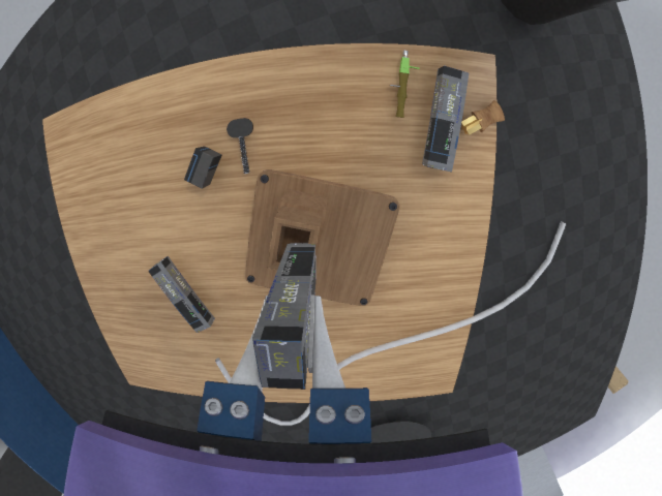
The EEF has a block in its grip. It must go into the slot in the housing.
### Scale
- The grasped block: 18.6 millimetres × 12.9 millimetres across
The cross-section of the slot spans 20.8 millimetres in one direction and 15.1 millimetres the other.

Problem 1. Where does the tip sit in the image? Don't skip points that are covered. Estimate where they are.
(302, 261)
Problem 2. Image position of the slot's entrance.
(292, 248)
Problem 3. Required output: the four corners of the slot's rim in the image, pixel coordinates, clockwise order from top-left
(281, 226), (310, 233), (303, 269), (275, 263)
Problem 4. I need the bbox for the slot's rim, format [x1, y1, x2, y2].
[275, 226, 310, 269]
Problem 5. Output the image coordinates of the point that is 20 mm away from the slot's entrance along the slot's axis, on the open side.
(286, 265)
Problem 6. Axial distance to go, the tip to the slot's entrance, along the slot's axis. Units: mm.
13.8 mm
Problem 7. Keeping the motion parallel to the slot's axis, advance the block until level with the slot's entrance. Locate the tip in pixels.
(304, 250)
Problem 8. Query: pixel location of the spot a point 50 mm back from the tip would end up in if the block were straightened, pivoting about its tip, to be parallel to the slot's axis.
(287, 326)
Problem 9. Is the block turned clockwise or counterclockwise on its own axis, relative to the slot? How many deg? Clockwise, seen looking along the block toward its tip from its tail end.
Counterclockwise, 12°
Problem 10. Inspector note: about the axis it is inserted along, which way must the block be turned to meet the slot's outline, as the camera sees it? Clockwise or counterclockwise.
clockwise
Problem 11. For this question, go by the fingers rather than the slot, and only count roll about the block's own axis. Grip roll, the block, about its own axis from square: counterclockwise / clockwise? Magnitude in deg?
0°
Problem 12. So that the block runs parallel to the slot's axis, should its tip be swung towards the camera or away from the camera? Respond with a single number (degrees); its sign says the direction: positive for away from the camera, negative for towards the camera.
-2
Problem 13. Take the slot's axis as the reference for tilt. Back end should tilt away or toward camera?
away
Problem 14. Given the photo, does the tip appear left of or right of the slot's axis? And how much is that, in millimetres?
Right, 6.5 mm
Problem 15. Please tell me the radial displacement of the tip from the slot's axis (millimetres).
6.6 mm
